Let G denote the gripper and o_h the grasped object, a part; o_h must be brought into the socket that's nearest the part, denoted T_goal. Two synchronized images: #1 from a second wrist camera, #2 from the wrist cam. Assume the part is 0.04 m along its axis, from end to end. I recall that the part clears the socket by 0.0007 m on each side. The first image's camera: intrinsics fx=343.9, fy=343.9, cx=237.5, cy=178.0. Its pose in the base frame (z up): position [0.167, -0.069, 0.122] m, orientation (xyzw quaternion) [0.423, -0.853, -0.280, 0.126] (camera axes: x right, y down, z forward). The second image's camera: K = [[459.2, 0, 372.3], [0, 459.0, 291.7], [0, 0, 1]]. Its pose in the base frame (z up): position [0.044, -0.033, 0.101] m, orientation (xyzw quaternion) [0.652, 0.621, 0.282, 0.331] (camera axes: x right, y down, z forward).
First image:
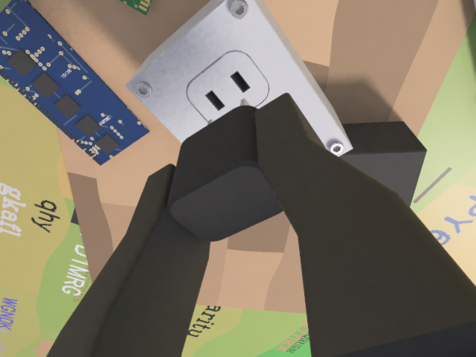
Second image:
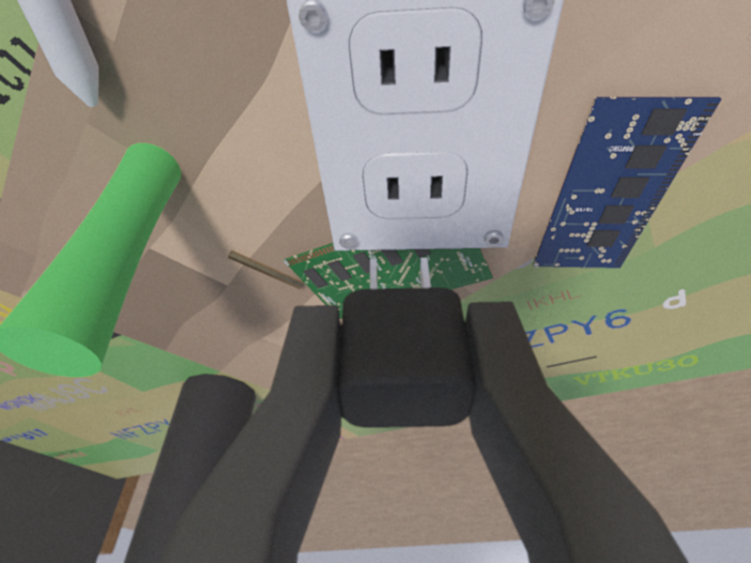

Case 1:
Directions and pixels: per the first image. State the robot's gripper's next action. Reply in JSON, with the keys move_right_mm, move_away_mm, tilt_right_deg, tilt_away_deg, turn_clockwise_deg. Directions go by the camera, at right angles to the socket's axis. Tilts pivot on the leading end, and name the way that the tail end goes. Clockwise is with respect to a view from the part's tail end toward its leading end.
{"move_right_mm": -2.4, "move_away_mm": 3.9, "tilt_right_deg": -1, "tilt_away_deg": -5, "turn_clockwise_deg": -2}
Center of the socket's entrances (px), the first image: [227, 91]
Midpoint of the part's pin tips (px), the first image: [231, 116]
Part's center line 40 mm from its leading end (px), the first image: [227, 207]
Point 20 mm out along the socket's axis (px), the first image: [224, 113]
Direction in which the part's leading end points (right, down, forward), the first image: [0.01, -0.66, 0.75]
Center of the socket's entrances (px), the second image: [414, 188]
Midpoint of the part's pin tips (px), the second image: [398, 266]
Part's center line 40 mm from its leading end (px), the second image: [406, 406]
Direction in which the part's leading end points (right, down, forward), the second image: [0.00, -0.73, 0.69]
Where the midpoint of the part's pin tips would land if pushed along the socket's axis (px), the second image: [399, 191]
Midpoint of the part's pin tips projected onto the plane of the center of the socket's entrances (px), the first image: [234, 82]
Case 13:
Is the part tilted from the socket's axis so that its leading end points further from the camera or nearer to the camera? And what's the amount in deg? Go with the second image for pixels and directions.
Further, 5 deg
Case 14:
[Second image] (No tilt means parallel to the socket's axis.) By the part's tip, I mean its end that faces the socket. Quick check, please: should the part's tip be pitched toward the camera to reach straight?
Yes
